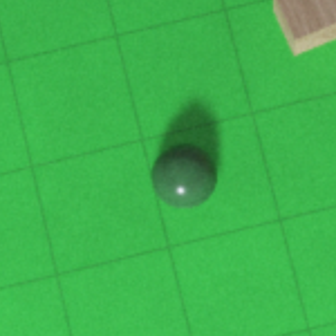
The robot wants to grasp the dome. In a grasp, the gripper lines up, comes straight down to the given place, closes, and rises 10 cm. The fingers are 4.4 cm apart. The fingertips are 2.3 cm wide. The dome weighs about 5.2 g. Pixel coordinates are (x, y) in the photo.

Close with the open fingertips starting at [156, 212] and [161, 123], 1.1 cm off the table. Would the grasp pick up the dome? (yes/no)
no
